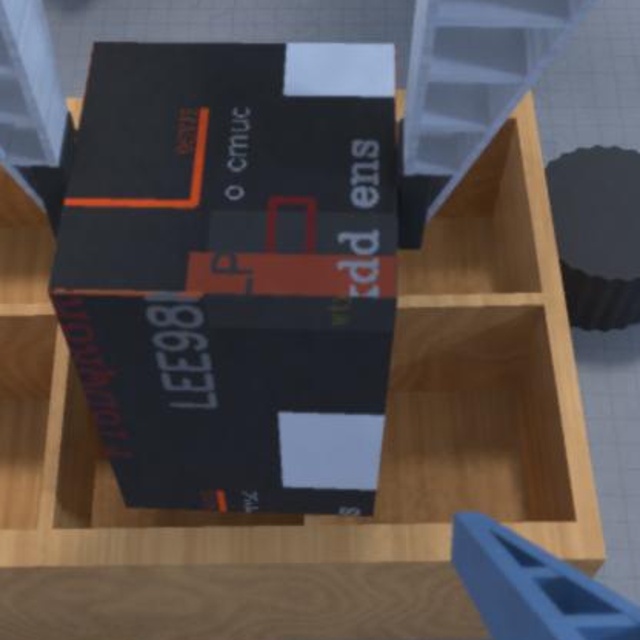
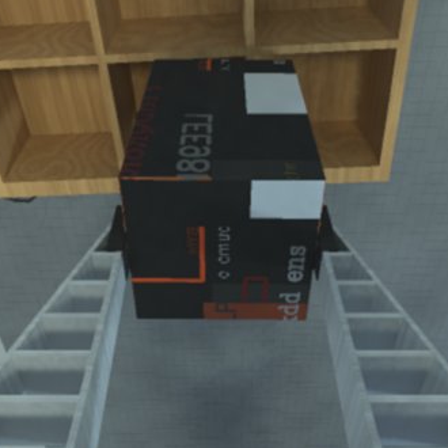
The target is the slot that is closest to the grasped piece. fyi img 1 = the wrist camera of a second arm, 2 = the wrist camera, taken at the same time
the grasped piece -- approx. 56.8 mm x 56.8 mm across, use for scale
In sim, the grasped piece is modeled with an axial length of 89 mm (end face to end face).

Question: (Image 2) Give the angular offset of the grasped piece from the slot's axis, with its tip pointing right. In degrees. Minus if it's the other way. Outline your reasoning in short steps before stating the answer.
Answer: Tip at [223, 120]
50 mm back along its center line: [222, 184]
If it were straight, that would be at [223, 186]
The difference has a component of 1.3 px left
At about 2.73 px/mm, that's 1.3 / 2.73 = 0.5 mm
Its rear end leans asin(0.5 / 50) = 1° that way, so its tip points right
Final answer: 1

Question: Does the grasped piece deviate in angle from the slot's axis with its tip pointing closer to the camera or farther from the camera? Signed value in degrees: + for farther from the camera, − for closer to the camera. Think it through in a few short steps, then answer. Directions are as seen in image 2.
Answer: Tip at [223, 120]
50 mm back along its center line: [222, 184]
If it were straight, that would be at [223, 186]
The difference has a component of 2.2 px closer to the camera
At about 2.22 px/mm, that's 2.2 / 2.22 = 1.0 mm
Its rear end leans asin(1.0 / 50) = 1° that way, so its tip points farther from the camera
Final answer: 1

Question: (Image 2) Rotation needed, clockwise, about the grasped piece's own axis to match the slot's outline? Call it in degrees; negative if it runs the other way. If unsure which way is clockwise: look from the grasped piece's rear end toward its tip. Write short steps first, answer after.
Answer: Across its tip, its midline runs from [159, 120] to [286, 120]
Matched to the slot, that would run from [159, 123] to [287, 117]
So it's rolled about 3° clockwise
Final answer: -3

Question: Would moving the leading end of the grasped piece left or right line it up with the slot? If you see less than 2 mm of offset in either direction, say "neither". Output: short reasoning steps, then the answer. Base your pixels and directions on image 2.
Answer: Tip at [223, 120], slot at [182, 121]
Gap along the axis ≈ 2.8 mm
Pushed straight in, it lands at [222, 117]
Its miss has a component of 39.8 px right
Scale that way ≈ 2.22 px/mm
Offset = 39.8 / 2.22 = 17.9 mm
Final answer: left

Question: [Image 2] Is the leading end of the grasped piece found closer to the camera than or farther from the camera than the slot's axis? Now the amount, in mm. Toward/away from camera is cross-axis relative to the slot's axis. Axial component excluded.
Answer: 3.3 mm closer

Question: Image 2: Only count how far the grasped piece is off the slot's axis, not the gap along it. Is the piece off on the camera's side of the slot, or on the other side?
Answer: the camera's side

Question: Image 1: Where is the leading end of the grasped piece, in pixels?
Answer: [256, 403]

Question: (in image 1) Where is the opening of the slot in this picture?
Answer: [182, 413]

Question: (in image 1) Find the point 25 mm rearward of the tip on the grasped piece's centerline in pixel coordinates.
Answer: [251, 349]

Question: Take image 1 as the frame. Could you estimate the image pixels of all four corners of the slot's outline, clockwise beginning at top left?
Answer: [72, 314], [300, 309], [304, 525], [52, 529]

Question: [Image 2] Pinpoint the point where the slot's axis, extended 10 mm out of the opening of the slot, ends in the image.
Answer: [181, 132]

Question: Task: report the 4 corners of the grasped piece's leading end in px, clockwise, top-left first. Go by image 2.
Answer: [154, 58], [292, 59], [282, 174], [163, 173]

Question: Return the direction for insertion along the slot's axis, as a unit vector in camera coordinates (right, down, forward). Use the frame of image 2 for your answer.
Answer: [0.00, -0.58, 0.81]

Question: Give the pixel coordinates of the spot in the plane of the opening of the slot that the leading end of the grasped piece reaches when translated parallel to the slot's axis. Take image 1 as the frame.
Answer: [256, 408]

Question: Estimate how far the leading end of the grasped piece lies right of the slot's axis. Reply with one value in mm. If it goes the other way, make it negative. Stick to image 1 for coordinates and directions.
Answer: 18.1

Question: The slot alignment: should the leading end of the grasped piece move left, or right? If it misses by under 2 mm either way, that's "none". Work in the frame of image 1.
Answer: left
